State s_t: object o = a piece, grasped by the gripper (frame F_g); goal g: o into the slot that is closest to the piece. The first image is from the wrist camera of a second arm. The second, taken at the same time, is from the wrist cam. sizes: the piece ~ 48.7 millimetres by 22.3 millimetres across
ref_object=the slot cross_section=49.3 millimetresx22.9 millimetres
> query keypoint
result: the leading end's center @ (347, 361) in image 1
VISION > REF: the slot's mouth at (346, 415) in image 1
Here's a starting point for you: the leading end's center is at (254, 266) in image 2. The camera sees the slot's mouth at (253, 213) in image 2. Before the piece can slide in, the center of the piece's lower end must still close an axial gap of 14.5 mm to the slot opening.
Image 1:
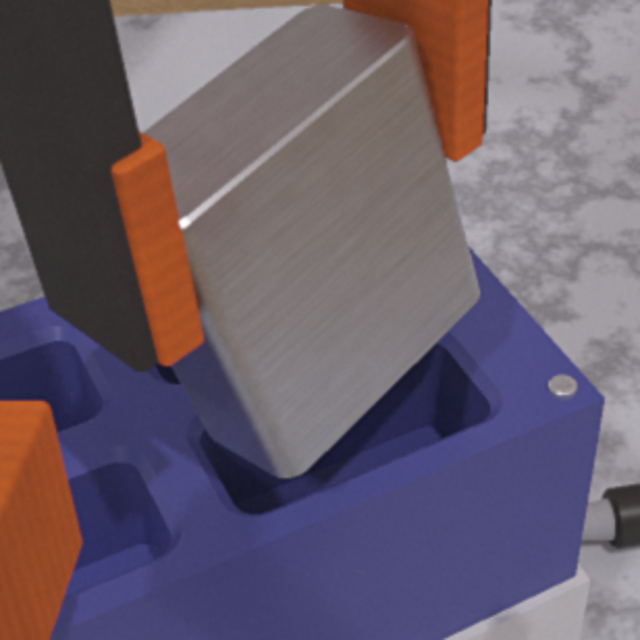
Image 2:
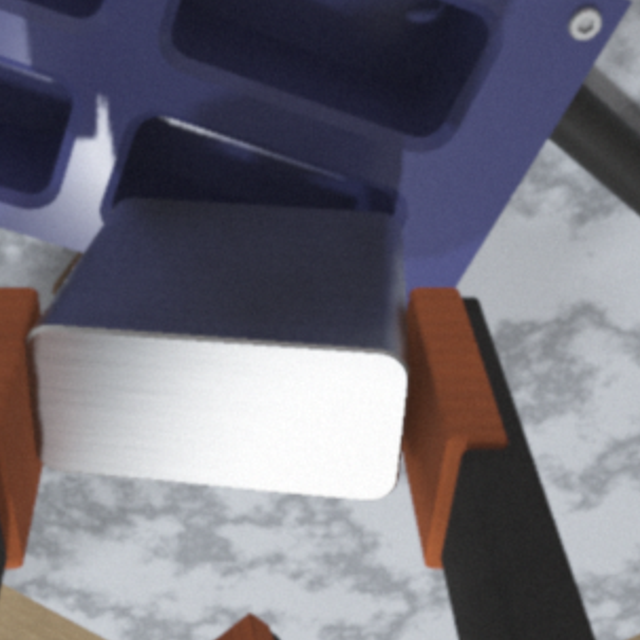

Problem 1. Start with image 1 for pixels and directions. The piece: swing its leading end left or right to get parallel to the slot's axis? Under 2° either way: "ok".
Left
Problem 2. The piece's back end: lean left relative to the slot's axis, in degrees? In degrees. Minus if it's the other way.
13
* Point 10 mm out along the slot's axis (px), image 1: (342, 375)
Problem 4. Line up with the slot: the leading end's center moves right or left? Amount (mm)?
0.9 mm left
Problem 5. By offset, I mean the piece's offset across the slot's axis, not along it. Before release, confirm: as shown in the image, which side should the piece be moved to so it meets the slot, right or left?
Left
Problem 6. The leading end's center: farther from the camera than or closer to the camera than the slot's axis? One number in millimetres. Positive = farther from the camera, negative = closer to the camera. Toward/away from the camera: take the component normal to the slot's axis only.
-1.4
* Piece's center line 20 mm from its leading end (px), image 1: (311, 269)
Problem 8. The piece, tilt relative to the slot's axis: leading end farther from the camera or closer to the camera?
Closer
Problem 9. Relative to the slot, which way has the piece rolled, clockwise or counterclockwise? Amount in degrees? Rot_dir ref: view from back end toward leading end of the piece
20° counterclockwise
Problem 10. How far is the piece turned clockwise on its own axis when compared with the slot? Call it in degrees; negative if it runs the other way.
-20
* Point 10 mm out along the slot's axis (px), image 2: (255, 243)
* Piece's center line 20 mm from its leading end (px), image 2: (239, 317)
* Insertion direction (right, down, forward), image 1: [0.01, 0.64, 0.77]
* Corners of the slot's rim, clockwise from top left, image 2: (142, 114), (405, 202), (351, 300), (104, 224)
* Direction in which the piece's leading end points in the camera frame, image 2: [0.14, -0.46, 0.88]
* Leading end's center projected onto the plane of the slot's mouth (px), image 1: (351, 420)
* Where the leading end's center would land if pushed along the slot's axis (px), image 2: (252, 221)
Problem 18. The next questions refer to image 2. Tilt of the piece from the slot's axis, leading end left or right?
Right
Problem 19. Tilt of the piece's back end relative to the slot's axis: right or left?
Left
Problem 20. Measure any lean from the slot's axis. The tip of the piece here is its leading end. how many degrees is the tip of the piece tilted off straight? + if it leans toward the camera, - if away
-11°
